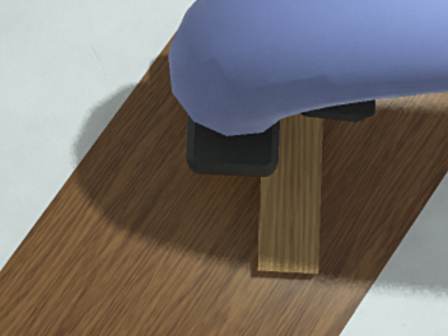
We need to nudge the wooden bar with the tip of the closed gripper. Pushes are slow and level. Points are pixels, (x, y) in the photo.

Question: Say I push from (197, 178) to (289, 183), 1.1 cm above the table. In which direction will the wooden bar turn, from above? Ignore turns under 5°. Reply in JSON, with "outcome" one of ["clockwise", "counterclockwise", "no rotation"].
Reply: {"outcome": "no rotation"}

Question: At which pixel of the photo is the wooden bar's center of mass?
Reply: (290, 183)
